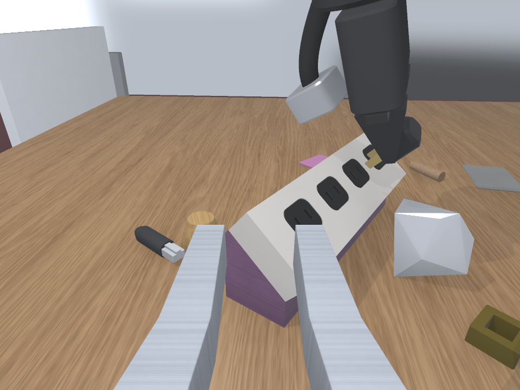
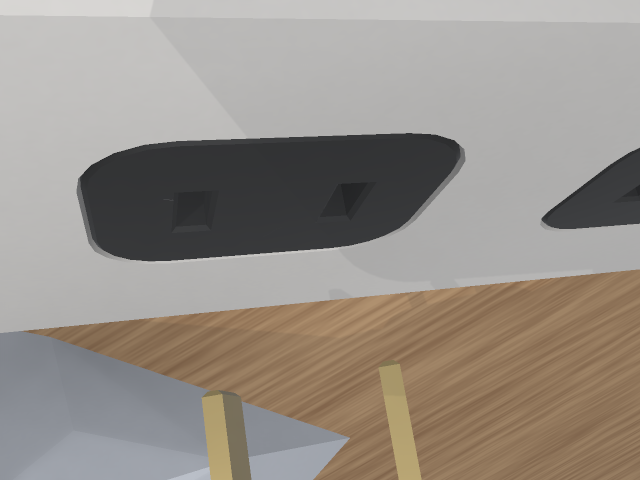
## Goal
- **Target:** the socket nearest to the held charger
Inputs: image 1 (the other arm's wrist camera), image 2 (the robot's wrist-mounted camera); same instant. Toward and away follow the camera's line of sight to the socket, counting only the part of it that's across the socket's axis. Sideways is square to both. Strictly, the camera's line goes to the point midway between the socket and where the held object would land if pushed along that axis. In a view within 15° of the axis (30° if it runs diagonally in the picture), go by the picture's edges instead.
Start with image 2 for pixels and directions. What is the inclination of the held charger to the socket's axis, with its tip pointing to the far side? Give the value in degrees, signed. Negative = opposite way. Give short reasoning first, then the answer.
If it were straight, the held charger would be seen about 82° from end-on
It's seen about 86° from end-on
Its back end leans 86 - 82 = 4° to the far side, so its tip points to the near side
Answer: -4
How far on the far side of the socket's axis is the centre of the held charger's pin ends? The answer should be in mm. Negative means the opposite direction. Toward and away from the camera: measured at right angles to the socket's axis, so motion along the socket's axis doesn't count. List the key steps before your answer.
Image 2: tip at [304, 378], socket at [271, 208]
Image 1: tip at [368, 161], socket at [356, 172]
Let g be the gap along the axis, d the offset away from image 2's camera, and s the offset to the right in image 2
s ≈ 0.6 mm
In image 2 it looks 12.9 mm out along the axis: 0.92 g + 0.38 d = 12.9
In image 1 it looks -1.1 mm across the axis (down is positive): 0.97 d - 0.24 s = -1.1
Solving: g = 14.4 mm, d = -1.0 mm
Answer: -1.0
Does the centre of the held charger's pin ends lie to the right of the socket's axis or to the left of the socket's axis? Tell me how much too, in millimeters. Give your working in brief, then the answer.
Tip at [304, 378], socket at [271, 208]
Gap along the axis ≈ 14.4 mm
Pushed straight in, it lands at [277, 202]
Its miss has a component of 7.0 px right
Scale that way ≈ 12.18 px/mm
Offset = 7.0 / 12.18 = 0.6 mm
Answer: right, 0.6 mm
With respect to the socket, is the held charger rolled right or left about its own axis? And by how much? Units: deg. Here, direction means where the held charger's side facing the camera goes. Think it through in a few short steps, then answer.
Across its tip, its midline runs from [212, 393] to [398, 362]
Matched to the socket, that would run from [209, 391] to [392, 365]
So it's rolled about 19° left
Answer: left, 19°
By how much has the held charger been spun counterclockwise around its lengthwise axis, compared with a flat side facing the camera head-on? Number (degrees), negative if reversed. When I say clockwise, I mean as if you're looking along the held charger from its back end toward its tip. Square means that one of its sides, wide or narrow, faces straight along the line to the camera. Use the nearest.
+6
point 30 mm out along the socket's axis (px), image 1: [383, 150]
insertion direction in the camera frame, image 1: [-0.51, 0.51, 0.69]
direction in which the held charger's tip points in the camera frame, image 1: [-0.56, 0.47, 0.68]
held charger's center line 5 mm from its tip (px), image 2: [314, 446]
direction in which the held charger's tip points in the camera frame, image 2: [-0.16, -0.95, 0.26]
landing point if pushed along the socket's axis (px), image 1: [355, 171]
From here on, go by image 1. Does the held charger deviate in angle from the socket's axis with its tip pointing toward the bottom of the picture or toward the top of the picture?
up
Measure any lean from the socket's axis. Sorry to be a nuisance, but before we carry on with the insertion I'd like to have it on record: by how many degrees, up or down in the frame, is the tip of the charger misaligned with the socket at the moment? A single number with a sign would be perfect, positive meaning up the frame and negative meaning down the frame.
+4°
